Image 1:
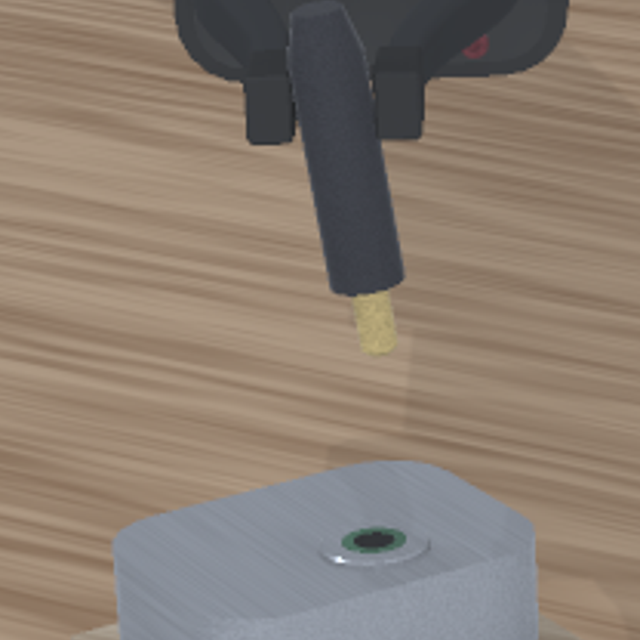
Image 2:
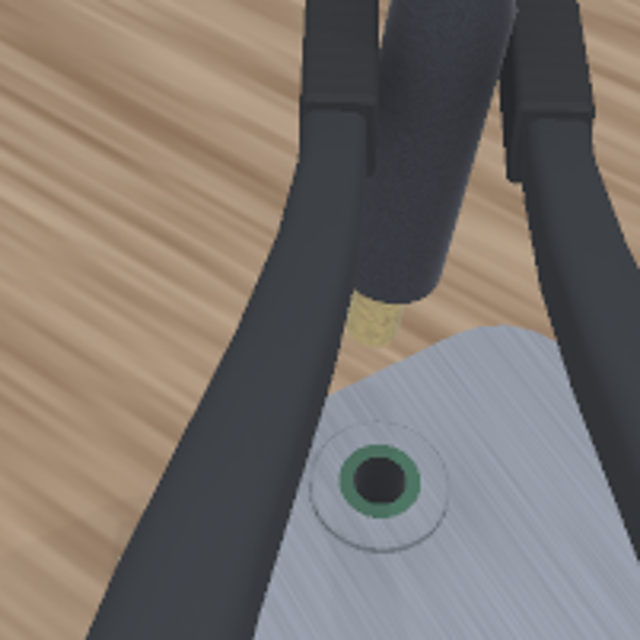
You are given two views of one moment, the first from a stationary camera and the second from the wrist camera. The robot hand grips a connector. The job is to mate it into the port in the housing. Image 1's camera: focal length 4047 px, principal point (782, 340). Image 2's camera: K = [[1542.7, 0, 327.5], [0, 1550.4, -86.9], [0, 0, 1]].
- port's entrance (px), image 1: (374, 540)
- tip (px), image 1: (380, 351)
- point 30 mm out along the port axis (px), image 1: (363, 349)
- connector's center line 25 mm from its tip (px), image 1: (350, 190)
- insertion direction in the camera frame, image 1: [0.02, 0.94, 0.34]
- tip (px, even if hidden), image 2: (370, 330)
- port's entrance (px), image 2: (379, 480)
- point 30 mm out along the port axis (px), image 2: (393, 316)
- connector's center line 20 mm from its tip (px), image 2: (404, 198)
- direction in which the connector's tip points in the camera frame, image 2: [-0.15, 0.80, 0.58]
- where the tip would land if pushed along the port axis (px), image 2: (359, 489)
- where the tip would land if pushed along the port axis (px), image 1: (390, 536)
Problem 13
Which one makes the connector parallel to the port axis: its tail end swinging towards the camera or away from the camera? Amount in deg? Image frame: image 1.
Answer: 1° away
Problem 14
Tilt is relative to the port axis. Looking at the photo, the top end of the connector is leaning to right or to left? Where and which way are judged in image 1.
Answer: left
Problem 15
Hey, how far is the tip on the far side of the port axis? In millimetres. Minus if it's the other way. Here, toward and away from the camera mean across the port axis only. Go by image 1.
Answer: 1.0
